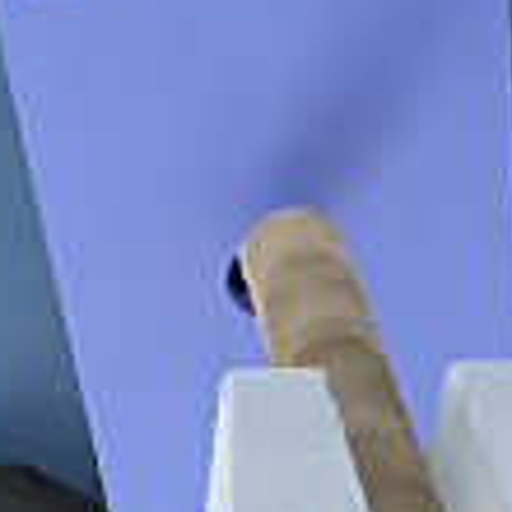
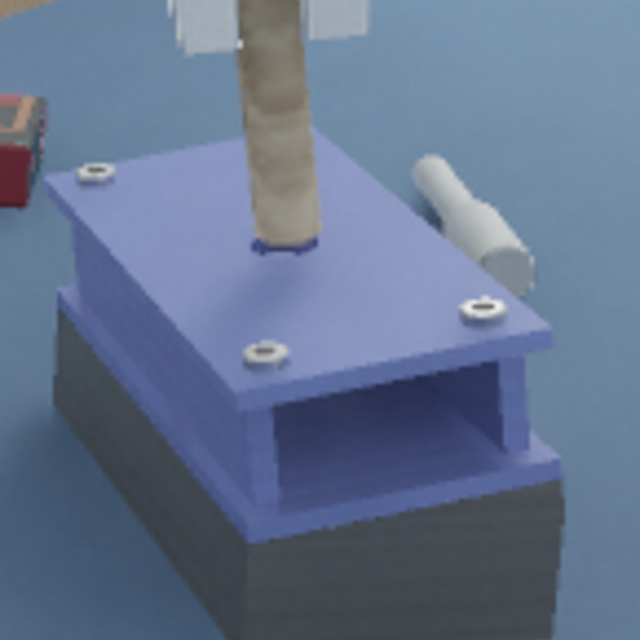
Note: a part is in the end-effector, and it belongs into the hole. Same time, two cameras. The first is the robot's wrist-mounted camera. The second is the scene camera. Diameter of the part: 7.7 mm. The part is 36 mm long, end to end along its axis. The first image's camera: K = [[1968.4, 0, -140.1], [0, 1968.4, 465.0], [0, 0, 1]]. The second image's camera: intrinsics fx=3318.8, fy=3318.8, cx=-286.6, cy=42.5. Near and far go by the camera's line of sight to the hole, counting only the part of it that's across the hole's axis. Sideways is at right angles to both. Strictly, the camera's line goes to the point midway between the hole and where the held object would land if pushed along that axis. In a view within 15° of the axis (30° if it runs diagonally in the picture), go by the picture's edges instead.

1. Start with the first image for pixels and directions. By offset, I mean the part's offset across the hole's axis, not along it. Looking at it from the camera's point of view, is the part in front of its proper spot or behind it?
front

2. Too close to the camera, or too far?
Too close.

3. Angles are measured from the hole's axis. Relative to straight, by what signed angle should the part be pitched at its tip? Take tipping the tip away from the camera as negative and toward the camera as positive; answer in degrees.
-2°

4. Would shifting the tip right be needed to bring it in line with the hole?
No

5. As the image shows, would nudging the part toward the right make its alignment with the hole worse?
Yes
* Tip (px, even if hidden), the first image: [287, 240]
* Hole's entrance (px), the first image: [277, 276]
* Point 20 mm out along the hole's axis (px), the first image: [329, 436]
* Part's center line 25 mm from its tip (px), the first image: [360, 457]
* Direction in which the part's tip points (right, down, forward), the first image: [-0.03, -0.67, 0.74]
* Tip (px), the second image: [289, 239]
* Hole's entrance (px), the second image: [284, 244]
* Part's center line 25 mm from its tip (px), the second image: [268, 34]
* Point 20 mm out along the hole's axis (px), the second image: [269, 84]
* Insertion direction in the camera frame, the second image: [0.14, 0.95, 0.29]
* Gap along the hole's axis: 2.5 mm
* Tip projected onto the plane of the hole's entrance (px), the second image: [290, 259]
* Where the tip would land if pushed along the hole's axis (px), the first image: [281, 222]
